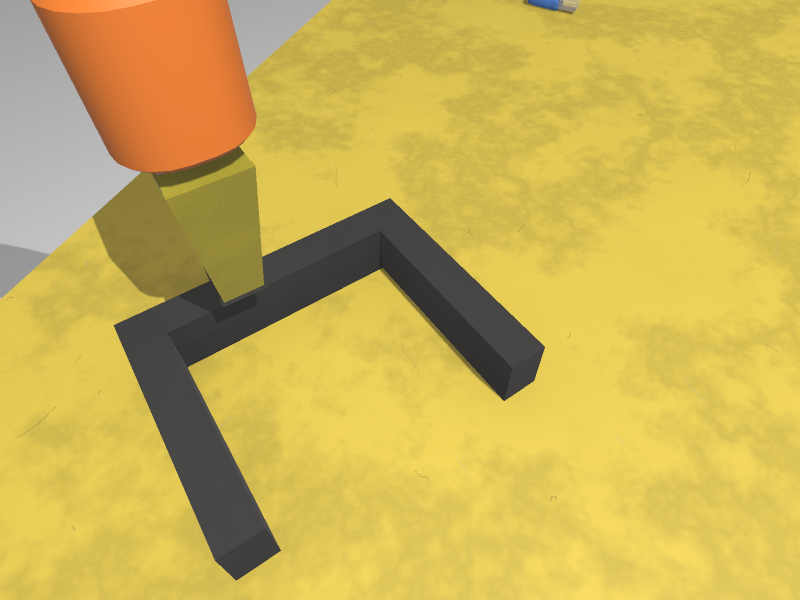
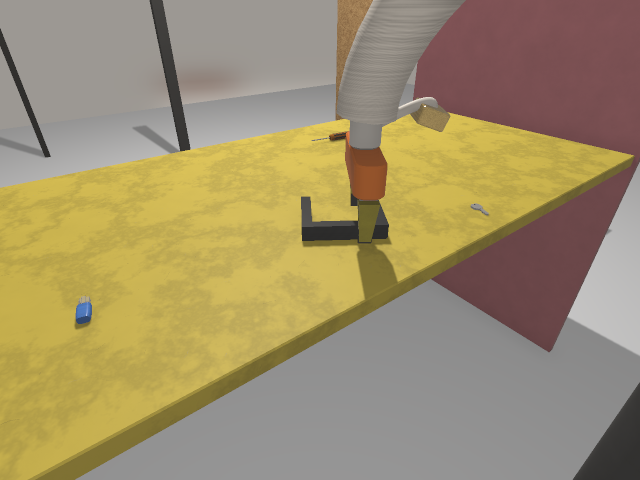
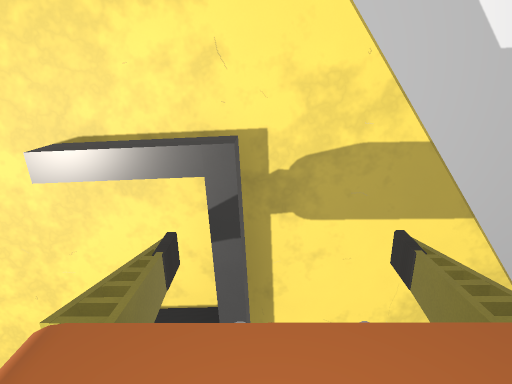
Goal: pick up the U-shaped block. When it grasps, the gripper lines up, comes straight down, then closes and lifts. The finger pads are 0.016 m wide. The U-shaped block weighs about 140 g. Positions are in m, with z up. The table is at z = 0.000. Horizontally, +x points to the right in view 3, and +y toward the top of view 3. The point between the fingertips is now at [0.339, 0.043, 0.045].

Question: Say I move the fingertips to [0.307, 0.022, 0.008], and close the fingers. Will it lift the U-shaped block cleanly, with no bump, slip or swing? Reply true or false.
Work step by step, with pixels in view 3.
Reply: Open fingertips: [147, 247] and [314, 246]
Their height above the table: 0.008 m
Way in: clear.
The fingers overlap it by 0.019 m from their tips.
Width at the pads: 0.017 m
Once gripped, the pads press on it head-on.
Weight: about 140 g
Center of mass: [179, 252], 0.032 m horizontally from the middle of where it's gripped
The pads can hold that.
Answer: true

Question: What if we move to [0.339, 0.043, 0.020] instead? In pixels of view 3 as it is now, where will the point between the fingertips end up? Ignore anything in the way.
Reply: [281, 226]

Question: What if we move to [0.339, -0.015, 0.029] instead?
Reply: [279, 317]
